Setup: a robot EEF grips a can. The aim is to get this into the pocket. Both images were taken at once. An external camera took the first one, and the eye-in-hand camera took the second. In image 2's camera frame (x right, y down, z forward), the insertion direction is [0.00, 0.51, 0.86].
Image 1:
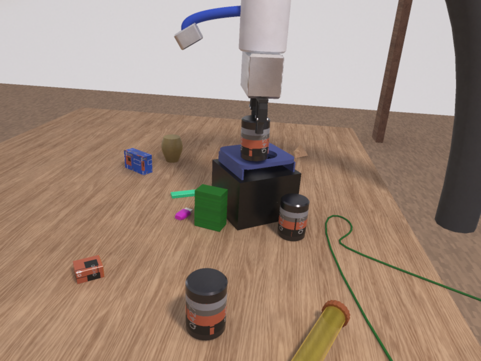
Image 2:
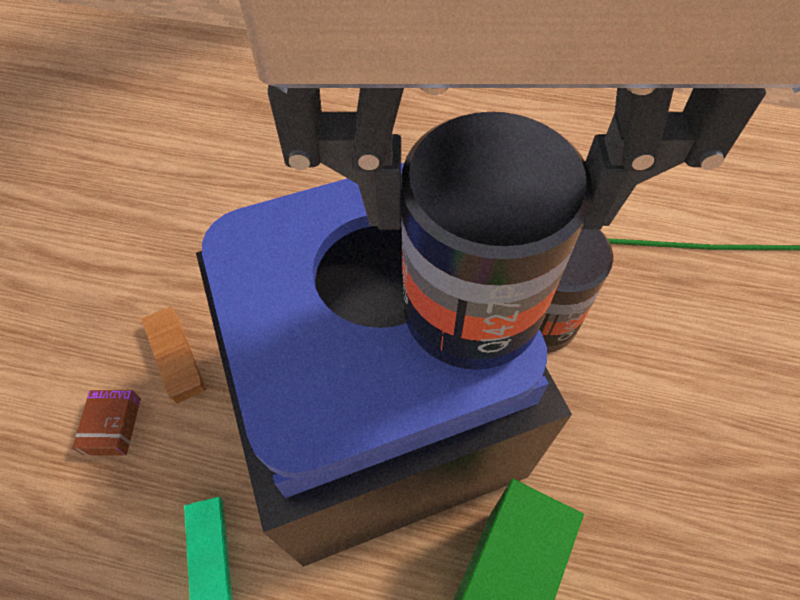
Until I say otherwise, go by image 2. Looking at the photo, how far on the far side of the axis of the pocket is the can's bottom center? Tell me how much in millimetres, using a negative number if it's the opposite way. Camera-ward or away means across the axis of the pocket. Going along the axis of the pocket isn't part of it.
-17.8

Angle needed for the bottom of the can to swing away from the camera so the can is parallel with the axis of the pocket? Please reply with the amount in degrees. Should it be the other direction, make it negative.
-1

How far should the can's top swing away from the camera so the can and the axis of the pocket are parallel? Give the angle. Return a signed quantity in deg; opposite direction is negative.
1

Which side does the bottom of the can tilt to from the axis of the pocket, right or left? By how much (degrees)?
0°

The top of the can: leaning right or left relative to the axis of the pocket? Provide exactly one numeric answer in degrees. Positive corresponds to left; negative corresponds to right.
0
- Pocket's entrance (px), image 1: (263, 153)
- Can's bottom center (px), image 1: (254, 157)
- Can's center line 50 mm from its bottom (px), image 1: (255, 127)
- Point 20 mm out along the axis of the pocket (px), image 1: (263, 142)
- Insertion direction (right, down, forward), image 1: [-0.05, 0.92, 0.40]
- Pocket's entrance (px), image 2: (381, 267)
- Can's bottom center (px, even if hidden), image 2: (471, 308)
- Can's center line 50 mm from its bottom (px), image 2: (489, 215)
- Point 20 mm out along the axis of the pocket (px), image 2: (379, 232)
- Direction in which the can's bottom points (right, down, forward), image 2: [0.01, 0.49, 0.87]
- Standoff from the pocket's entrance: 4.7 mm
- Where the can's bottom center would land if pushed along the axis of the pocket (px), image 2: (470, 315)
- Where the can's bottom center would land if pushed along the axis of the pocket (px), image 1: (254, 160)

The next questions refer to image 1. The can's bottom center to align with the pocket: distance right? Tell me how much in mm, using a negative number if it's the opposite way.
14.2

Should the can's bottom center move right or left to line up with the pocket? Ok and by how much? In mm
Right, 14.2 mm
